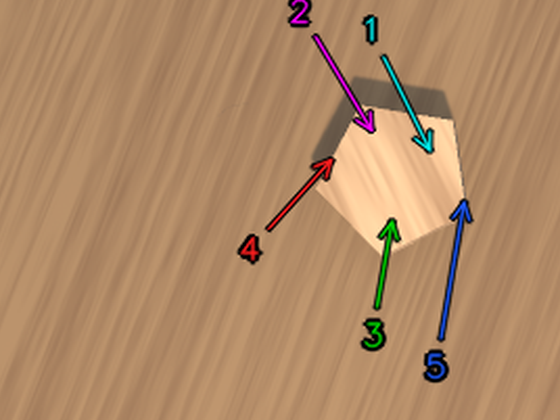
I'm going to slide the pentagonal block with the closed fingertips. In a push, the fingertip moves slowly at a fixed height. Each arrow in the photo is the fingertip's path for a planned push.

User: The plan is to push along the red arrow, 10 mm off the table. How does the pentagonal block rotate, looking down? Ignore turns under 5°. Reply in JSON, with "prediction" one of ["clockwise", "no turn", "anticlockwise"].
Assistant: {"prediction": "clockwise"}
